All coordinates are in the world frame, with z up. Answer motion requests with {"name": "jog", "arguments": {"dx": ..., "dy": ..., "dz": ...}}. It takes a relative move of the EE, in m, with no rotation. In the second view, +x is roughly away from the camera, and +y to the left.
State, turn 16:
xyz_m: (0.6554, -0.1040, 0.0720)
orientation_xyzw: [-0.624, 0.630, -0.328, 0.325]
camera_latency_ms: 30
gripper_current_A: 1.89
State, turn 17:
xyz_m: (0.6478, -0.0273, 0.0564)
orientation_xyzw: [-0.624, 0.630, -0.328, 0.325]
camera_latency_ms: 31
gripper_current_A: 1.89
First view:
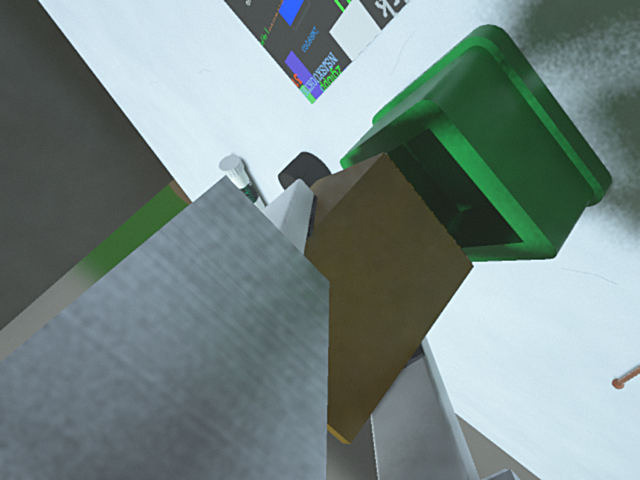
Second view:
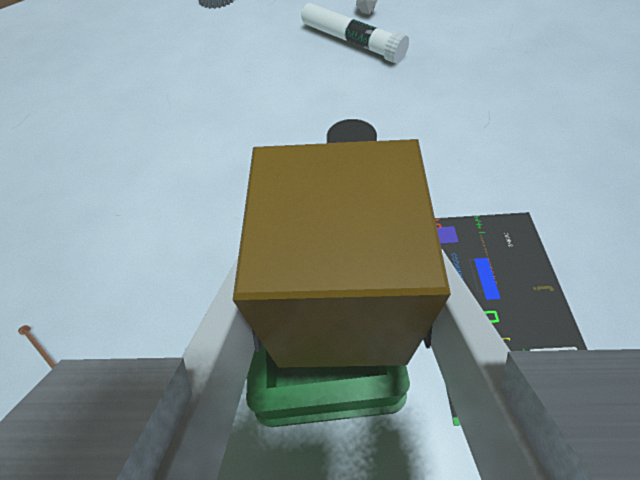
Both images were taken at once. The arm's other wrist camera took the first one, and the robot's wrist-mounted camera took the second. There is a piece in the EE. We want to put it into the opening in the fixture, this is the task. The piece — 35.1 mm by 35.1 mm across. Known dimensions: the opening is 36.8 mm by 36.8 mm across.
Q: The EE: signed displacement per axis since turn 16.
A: (-0.0076, 0.0767, -0.0156)
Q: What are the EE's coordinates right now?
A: (0.6478, -0.0273, 0.0564)
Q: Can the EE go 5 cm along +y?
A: {"name": "jog", "arguments": {"dx": 0.0000, "dy": 0.0500, "dz": 0.0000}}
